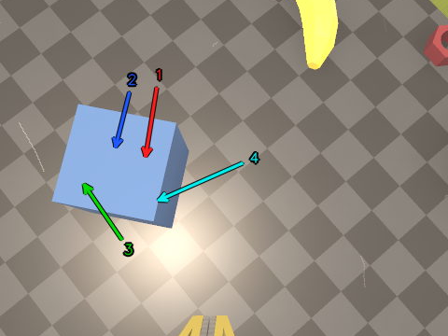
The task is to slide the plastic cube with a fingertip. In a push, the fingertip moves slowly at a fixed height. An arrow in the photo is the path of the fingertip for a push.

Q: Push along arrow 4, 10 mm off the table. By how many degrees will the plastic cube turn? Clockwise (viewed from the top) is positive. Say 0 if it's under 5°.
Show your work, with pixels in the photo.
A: The push goes from (242, 163) to (159, 200).
In the photo, it goes mostly left.
The center of mass is at (129, 172). Projected to the push's height, it's at (137, 178).
The push's line passes below the center of mass.
Pushing left, below the center of mass, turns it clockwise.
Answer: 28
